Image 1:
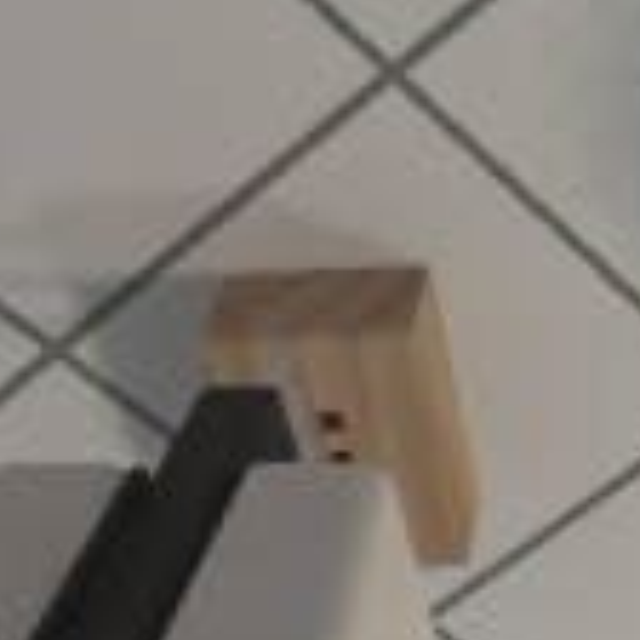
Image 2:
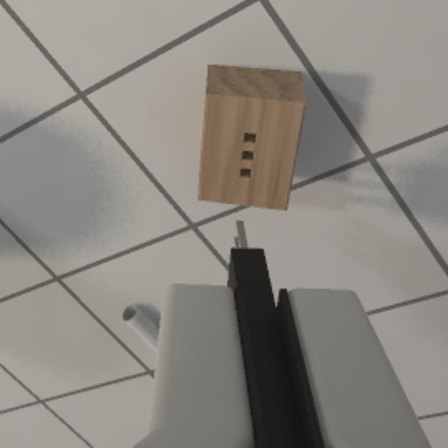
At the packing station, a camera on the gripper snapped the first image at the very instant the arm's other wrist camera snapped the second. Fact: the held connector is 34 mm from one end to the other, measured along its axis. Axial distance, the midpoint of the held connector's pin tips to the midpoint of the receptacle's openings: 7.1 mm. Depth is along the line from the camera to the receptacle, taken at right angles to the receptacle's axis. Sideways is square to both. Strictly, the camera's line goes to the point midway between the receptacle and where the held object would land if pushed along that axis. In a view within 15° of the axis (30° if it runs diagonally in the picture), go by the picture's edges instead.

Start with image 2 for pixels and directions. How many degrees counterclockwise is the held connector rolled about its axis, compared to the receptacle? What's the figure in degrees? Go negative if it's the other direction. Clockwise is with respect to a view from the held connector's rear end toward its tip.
1
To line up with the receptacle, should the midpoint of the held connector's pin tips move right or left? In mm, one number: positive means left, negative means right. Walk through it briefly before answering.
Tip at (237, 239), receptacle at (248, 156)
Gap along the axis ≈ 7.1 mm
Pushed straight in, it lands at (237, 206)
Its miss has a component of 12.2 px left
Scale that way ≈ 6.41 px/mm
Offset = 12.2 / 6.41 = 1.9 mm
Answer: -1.9
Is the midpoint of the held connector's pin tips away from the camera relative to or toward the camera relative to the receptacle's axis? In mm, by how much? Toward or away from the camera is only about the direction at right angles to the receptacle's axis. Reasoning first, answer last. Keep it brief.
Image 2: tip at (237, 239), receptacle at (248, 156)
Image 1: tip at (297, 395), receptacle at (339, 461)
Let g be the gap along the axis, d the offset away from image 2's camera, and s the offset to the right in image 2
s ≈ -1.9 mm
In image 2 it looks 12.6 mm out along the axis: 0.63 g + 0.77 d + 0.01 s = 12.6
In image 1 it looks -3.5 mm out along the axis: 0.62 g - 0.68 d + 0.39 s = -3.5
Solving: g = 7.1 mm, d = 10.6 mm
Answer: Away, 10.6 mm
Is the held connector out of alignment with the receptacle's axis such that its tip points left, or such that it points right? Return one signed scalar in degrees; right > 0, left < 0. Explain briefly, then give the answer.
Tip at (237, 239)
20 mm back along its center line: (258, 361)
If it were straight, that would be at (239, 360)
The difference has a component of 19.3 px right
At about 8.23 px/mm, that's 19.3 / 8.23 = 2.3 mm
Its rear end leans asin(2.3 / 20) = 7° that way, so its tip points left
Answer: -7
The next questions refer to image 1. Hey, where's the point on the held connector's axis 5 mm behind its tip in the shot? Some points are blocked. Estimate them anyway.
(274, 440)
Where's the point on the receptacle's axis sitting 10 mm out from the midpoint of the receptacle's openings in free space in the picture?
(315, 547)
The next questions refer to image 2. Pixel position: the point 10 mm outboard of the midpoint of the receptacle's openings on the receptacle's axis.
(250, 201)
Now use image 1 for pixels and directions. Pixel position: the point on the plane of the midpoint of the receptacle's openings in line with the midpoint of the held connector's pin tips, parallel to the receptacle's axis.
(315, 337)
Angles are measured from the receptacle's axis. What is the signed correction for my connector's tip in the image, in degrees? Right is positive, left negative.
-6°
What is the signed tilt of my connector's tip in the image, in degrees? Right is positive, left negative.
6°
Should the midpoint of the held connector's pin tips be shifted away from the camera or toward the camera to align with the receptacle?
Away
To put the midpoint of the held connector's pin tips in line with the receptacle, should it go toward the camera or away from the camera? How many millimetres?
Away, 10.0 mm
